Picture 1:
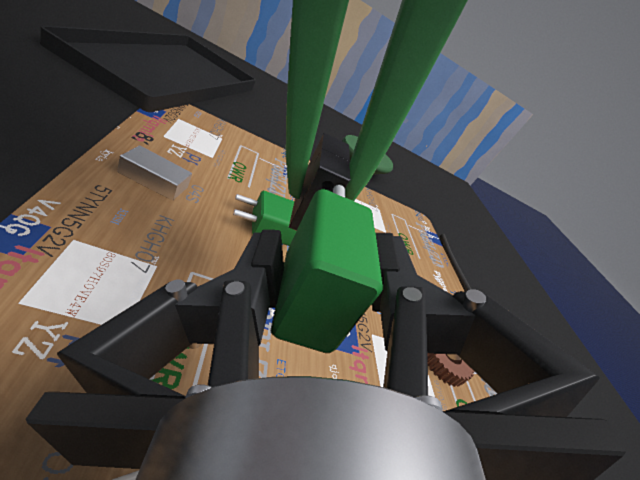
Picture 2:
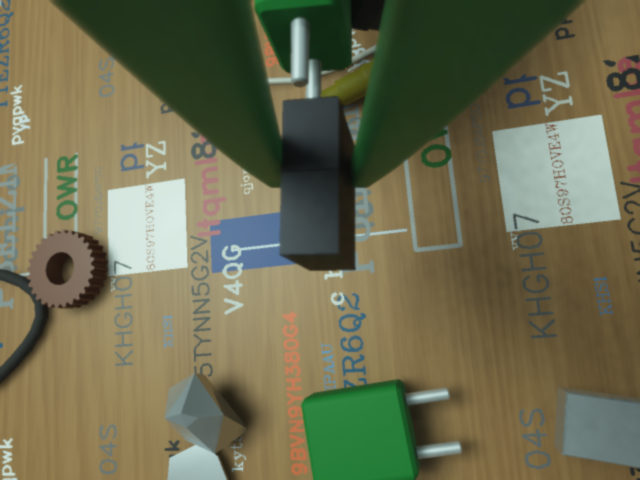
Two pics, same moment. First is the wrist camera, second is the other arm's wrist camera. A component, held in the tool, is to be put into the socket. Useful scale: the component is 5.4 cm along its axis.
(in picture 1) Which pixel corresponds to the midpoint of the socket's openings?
(317, 205)
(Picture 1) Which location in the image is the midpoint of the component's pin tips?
(328, 209)
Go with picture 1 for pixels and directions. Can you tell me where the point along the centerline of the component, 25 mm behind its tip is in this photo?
(326, 248)
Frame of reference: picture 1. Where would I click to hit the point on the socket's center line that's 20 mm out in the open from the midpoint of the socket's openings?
(314, 234)
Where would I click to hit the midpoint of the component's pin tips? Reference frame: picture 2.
(307, 101)
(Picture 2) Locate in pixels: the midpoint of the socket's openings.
(322, 124)
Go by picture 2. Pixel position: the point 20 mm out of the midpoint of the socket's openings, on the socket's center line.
(323, 54)
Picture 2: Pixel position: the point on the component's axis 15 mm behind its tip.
(307, 48)
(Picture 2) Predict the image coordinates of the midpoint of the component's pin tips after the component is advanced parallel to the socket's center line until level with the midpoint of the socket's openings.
(306, 120)
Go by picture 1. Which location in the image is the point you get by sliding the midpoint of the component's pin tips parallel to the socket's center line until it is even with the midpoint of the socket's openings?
(329, 202)
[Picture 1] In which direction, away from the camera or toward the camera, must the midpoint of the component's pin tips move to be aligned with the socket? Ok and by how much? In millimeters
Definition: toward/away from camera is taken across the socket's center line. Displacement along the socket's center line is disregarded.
away, 1.9 mm
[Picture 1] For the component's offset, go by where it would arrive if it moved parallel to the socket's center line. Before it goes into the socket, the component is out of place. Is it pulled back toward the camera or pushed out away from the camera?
Pulled back
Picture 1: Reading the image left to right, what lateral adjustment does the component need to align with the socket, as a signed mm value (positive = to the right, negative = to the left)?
-4.5 mm
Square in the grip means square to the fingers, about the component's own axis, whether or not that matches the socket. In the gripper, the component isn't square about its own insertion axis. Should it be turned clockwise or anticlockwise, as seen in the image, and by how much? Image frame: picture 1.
anticlockwise, 24°
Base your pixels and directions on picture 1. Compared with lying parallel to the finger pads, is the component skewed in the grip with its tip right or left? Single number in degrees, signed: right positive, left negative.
0
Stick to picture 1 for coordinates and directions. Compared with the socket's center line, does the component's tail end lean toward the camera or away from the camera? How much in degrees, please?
0°
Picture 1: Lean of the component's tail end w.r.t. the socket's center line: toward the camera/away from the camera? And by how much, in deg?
0°
